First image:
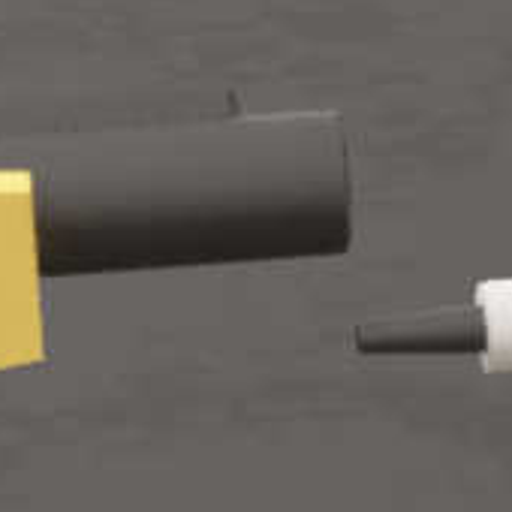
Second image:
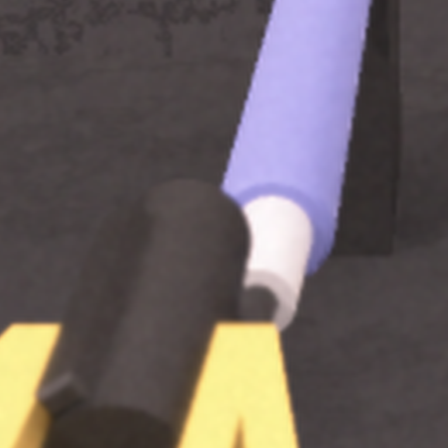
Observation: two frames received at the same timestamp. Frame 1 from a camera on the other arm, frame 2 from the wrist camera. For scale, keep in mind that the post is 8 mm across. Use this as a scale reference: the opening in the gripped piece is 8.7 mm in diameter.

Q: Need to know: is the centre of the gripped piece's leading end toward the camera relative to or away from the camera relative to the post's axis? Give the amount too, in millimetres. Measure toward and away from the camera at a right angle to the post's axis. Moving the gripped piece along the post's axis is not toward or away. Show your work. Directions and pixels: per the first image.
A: The first image: leading end at [341, 181], post at [357, 338]
The second image: leading end at [188, 237], post at [246, 355]
Let g be the gap along the axis, d the offset away from the first image's camera, and s the offset downward in the first image
s ≈ -12.5 mm
In the first image it looks 0.2 mm out along the axis: 0.99 g + 0.12 d = 0.2
In the second image it looks -7.1 mm across the axis (right is positive): -0.85 d + 0.52 s = -7.1
Solving: g = 0.1 mm, d = 0.7 mm
Answer: Away, 0.7 mm
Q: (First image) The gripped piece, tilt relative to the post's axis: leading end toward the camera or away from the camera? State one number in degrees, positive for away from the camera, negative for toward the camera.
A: 0
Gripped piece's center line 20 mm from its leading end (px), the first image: [88, 201]
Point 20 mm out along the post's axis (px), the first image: [103, 360]
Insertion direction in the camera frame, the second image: [0.00, -0.30, 0.96]
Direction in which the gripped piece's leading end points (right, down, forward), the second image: [0.00, -0.30, 0.96]
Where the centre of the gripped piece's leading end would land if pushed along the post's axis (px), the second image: [188, 236]
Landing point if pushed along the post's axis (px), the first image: [343, 181]
